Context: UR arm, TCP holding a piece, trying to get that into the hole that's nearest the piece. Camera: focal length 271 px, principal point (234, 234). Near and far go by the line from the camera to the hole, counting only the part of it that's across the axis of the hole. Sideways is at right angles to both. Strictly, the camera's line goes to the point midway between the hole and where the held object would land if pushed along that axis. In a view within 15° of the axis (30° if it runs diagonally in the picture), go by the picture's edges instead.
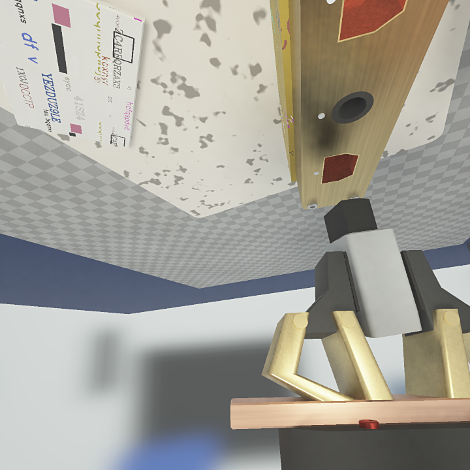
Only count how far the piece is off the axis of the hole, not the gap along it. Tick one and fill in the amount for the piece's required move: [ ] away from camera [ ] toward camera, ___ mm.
Toward camera, 3.9 mm

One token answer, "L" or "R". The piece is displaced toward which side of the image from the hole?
L

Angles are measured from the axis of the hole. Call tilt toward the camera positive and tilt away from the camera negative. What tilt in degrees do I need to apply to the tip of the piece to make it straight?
-9°
